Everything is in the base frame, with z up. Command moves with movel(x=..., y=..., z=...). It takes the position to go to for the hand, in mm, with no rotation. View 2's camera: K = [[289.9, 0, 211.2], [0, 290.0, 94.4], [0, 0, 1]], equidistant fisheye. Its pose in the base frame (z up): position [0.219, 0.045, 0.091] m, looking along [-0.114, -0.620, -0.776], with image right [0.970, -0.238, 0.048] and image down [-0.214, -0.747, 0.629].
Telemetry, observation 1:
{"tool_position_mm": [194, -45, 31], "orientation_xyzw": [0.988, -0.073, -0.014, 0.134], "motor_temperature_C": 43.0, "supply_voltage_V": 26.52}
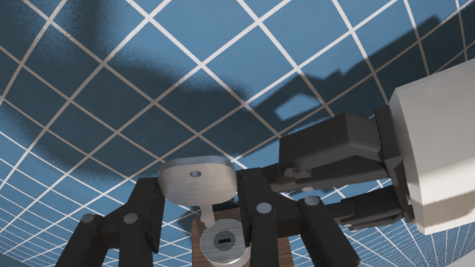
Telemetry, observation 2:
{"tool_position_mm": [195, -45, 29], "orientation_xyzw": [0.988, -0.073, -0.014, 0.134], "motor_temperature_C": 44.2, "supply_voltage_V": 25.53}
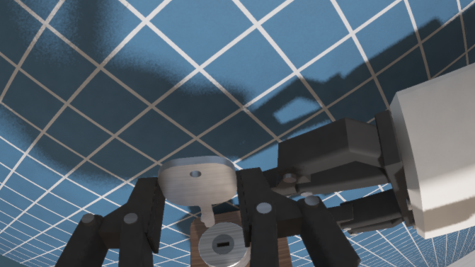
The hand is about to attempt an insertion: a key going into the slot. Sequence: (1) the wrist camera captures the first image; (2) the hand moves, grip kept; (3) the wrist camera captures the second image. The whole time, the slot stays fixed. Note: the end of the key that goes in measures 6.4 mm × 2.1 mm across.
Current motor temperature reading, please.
44.2 C
